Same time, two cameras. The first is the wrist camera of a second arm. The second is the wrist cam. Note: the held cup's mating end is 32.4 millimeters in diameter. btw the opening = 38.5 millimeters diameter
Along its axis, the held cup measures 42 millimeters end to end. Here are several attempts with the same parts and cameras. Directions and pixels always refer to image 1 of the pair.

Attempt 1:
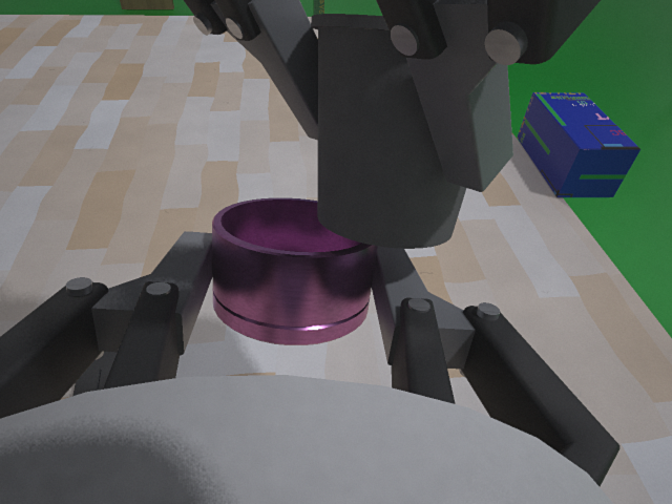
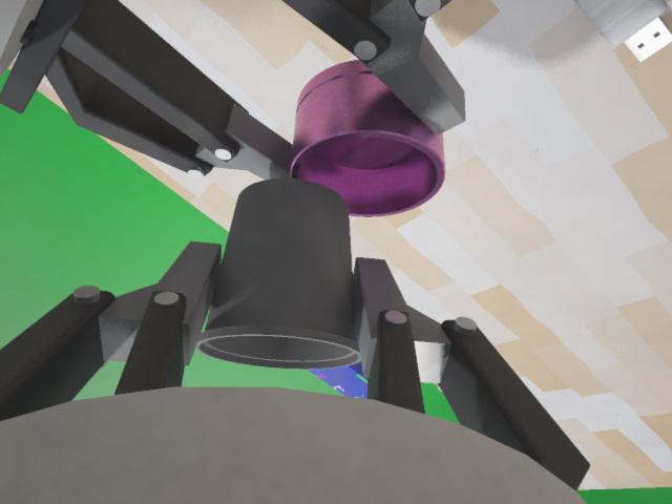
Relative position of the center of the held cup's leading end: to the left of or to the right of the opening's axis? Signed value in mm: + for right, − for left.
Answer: 21.6
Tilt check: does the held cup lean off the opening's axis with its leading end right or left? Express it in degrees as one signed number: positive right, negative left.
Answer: 0
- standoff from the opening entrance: 4.8 mm

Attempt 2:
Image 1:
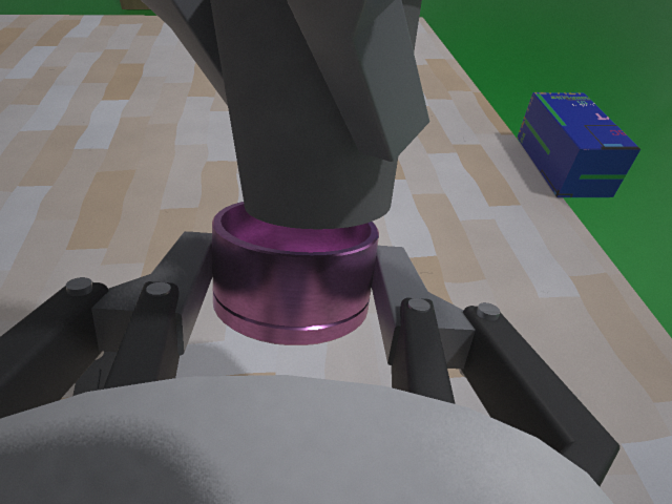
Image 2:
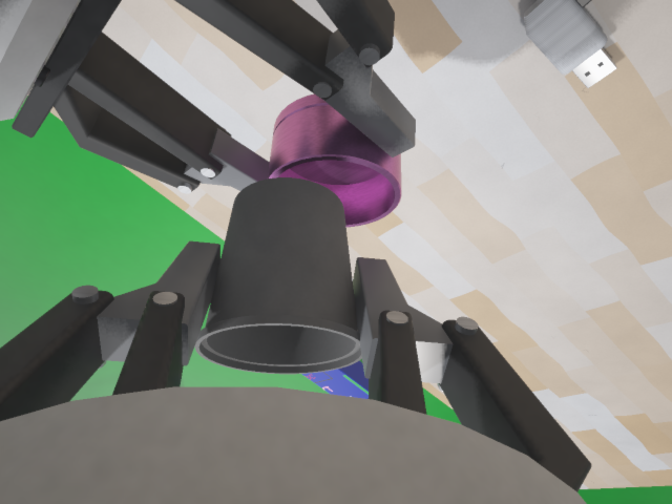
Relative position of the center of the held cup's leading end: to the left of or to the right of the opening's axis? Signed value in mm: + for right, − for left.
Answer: 4.6
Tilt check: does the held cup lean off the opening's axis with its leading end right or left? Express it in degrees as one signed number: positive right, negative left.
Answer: 5
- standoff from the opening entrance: 9.9 mm

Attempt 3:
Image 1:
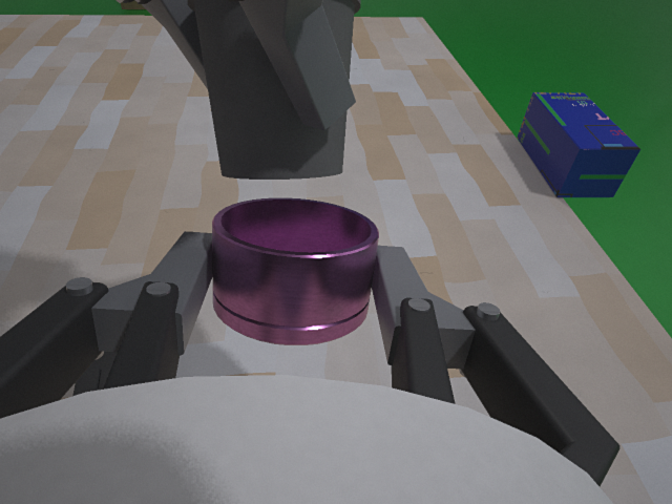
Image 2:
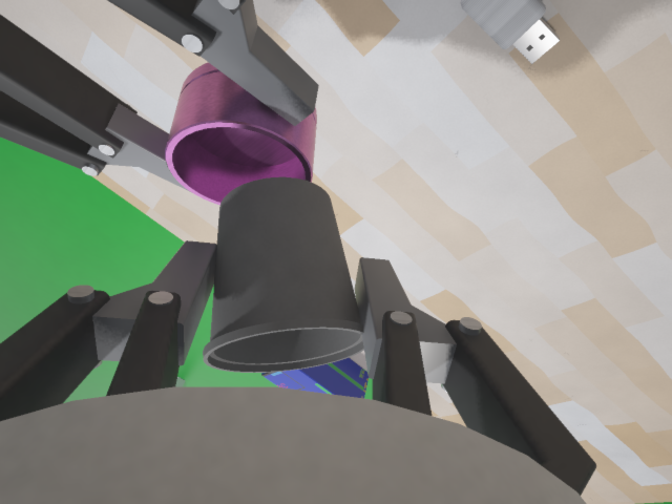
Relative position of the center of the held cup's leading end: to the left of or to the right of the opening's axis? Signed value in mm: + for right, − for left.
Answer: -4.6
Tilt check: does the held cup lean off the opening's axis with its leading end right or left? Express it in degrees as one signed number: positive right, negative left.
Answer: 6
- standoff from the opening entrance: 9.9 mm
